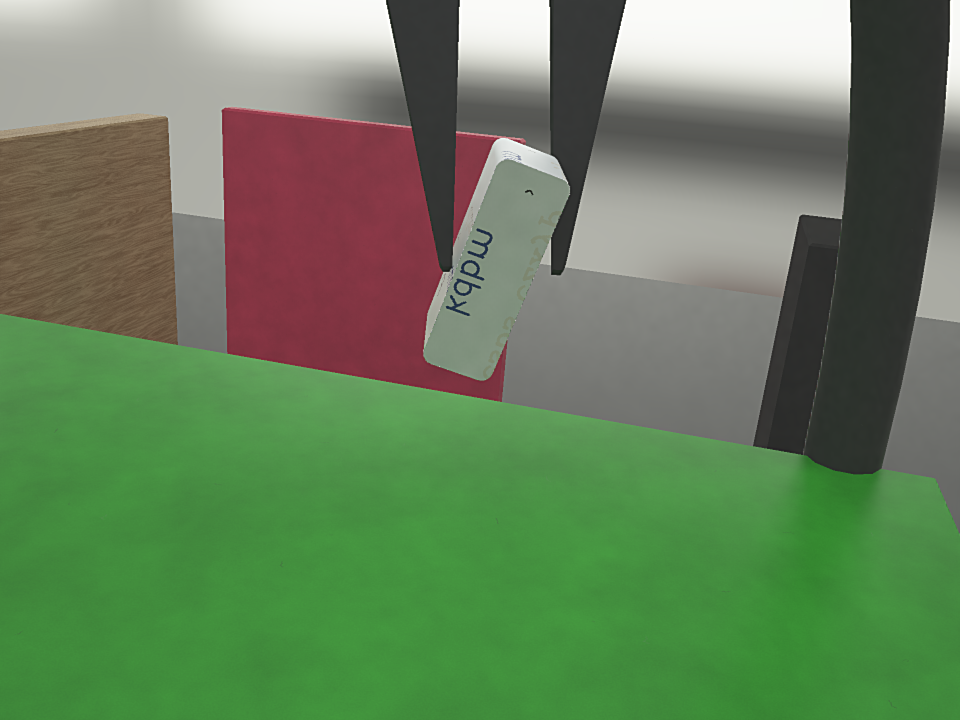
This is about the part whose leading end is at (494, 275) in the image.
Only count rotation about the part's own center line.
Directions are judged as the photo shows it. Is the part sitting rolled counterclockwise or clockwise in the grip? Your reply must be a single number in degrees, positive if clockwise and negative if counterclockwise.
+19
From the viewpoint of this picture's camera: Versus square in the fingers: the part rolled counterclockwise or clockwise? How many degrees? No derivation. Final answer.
clockwise, 19°
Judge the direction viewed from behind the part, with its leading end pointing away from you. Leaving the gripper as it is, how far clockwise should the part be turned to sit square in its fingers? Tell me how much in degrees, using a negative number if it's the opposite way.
+19
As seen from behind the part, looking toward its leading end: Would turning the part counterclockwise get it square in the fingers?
no
